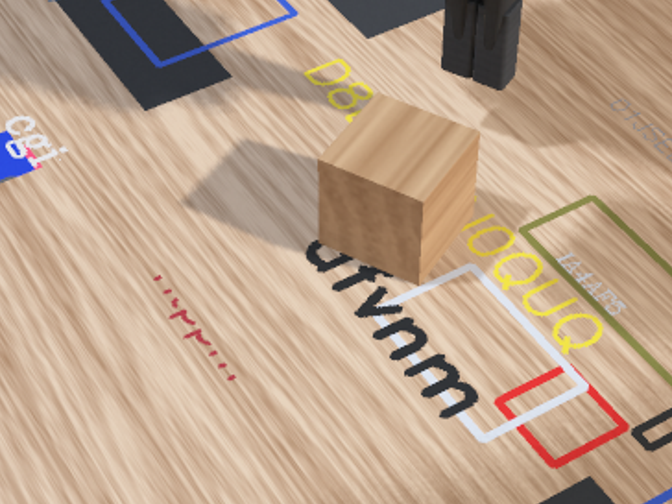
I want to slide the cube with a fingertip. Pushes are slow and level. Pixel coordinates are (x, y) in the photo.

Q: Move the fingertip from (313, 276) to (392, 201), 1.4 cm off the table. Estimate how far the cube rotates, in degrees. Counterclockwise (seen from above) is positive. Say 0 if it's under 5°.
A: 0
